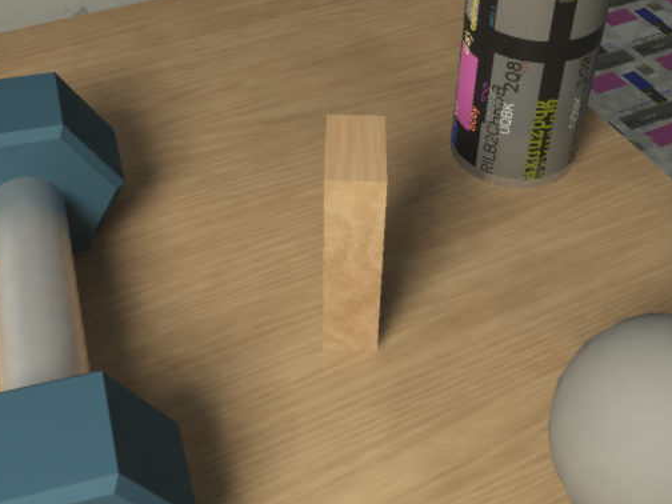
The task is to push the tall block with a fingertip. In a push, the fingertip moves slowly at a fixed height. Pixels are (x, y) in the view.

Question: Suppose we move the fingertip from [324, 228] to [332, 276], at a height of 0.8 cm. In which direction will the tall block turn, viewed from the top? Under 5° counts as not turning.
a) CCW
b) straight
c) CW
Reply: a
